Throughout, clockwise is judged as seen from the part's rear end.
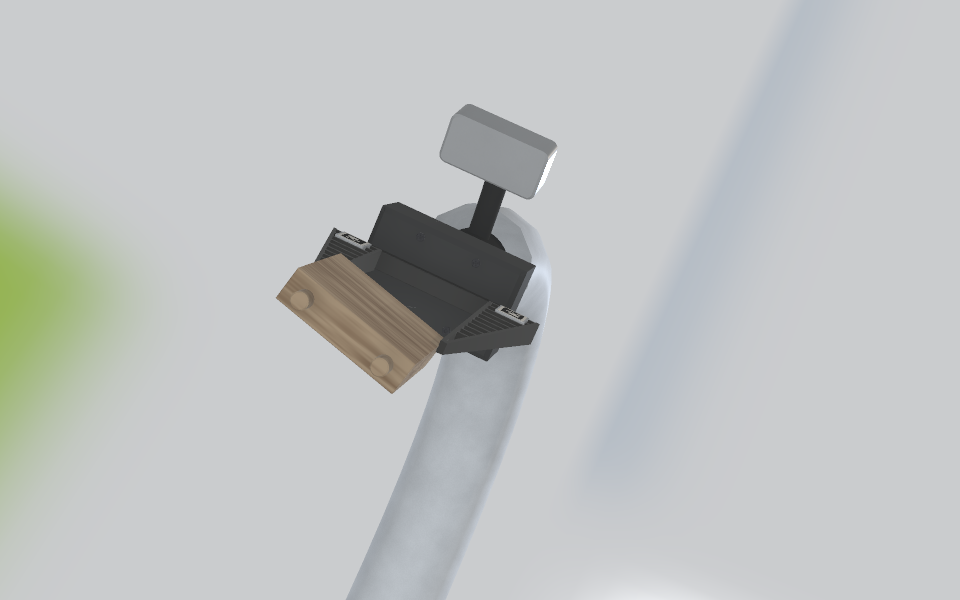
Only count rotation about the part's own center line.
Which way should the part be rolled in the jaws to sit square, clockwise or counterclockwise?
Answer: clockwise
